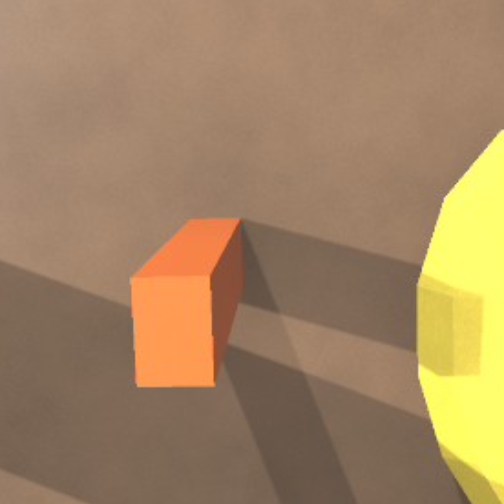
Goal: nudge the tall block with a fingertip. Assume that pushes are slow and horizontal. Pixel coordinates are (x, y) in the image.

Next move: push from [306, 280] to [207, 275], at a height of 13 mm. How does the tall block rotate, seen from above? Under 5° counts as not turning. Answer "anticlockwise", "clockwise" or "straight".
clockwise
